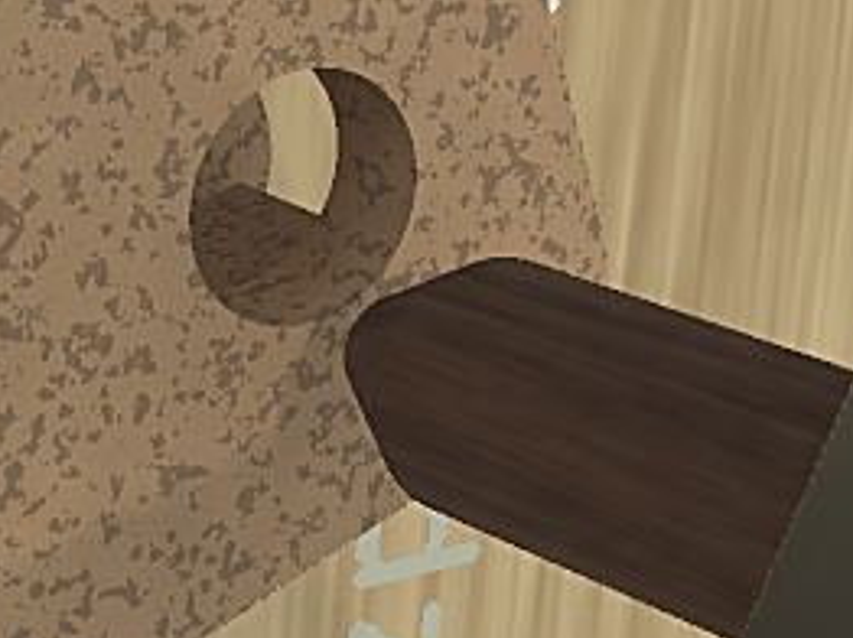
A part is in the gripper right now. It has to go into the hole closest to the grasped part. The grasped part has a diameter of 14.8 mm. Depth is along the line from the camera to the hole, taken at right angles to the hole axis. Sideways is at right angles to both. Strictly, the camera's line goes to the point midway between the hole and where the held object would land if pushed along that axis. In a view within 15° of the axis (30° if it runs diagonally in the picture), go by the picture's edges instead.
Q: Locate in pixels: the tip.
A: [389, 348]
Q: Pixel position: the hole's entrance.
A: [307, 198]
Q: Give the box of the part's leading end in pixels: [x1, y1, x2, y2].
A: [343, 295, 434, 400]
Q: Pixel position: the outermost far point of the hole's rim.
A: [401, 240]
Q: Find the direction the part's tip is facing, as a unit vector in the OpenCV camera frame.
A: [-0.76, -0.19, 0.63]
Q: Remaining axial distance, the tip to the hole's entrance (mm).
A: 4.1 mm
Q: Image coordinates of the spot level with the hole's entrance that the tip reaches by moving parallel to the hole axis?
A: [346, 329]
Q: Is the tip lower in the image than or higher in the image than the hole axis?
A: Lower
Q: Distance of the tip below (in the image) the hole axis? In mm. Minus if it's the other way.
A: 6.0
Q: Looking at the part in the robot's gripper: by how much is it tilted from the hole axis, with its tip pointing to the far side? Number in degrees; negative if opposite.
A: 2
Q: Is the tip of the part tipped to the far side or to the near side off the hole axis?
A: Far side
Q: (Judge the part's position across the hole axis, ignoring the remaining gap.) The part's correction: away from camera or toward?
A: Toward the camera.
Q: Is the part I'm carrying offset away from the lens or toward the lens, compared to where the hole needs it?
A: It's offset away from the lens.
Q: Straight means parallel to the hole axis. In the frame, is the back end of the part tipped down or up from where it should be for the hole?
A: up
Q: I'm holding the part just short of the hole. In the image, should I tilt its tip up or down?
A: Up
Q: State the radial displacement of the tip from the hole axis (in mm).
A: 9.0
